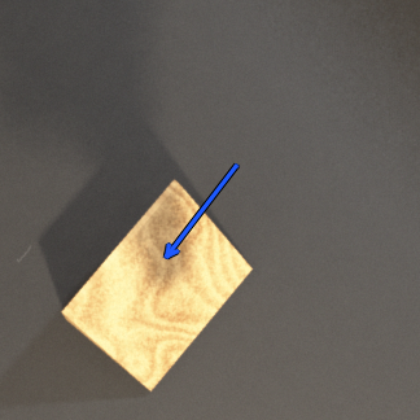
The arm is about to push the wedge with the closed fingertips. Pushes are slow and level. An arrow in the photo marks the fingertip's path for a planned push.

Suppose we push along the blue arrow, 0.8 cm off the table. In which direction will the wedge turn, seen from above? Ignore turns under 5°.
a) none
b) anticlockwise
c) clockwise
a
